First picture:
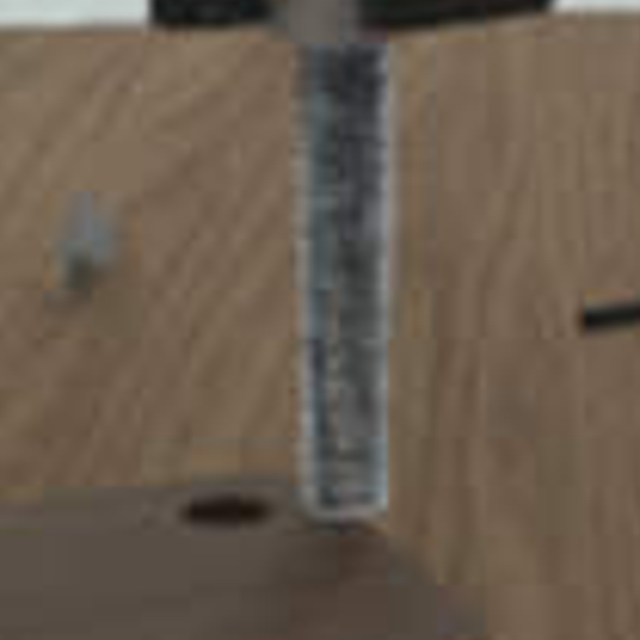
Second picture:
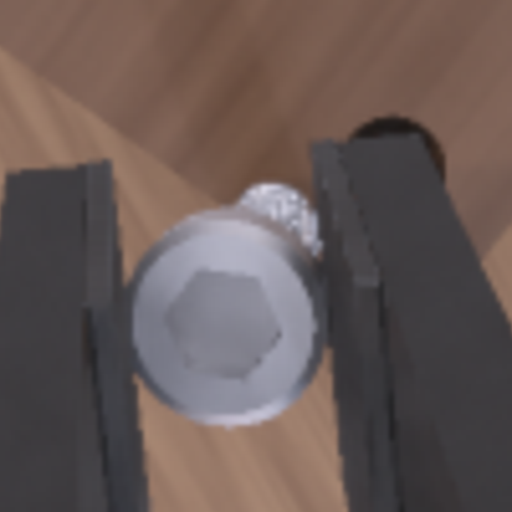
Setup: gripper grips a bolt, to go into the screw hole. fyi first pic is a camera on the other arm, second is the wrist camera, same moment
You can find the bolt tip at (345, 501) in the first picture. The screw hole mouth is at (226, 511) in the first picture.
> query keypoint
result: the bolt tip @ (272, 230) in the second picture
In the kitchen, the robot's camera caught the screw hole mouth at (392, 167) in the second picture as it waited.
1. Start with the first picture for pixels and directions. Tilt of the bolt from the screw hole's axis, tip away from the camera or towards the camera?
Away

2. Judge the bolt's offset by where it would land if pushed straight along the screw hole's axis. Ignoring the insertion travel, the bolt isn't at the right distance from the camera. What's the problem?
It's too close to the camera.

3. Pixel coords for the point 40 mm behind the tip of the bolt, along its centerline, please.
(343, 82)

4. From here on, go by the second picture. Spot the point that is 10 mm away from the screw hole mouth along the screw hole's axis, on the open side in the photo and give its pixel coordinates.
(402, 197)

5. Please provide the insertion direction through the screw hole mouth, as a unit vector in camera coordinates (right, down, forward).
[0.14, -0.11, 0.98]

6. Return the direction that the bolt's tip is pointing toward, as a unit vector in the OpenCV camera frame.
[0.22, 0.04, 0.97]

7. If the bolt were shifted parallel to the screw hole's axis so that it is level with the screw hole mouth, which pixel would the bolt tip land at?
(272, 226)

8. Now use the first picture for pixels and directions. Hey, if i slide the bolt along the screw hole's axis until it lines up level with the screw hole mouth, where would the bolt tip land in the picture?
(345, 514)
